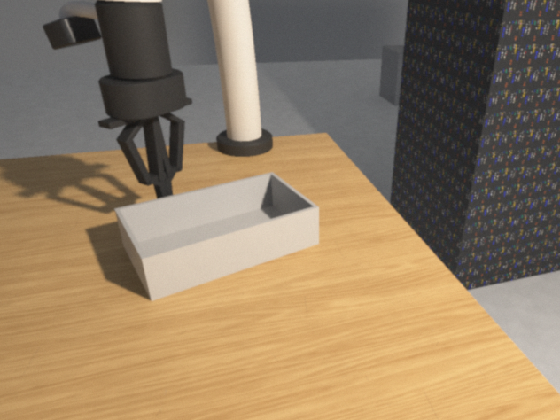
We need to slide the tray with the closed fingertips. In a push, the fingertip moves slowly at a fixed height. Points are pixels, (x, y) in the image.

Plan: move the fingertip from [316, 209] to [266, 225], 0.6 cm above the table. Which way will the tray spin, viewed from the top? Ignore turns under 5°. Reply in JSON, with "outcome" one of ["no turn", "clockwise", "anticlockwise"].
{"outcome": "no turn"}

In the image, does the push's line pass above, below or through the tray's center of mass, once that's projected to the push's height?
Through it

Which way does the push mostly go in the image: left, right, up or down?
left
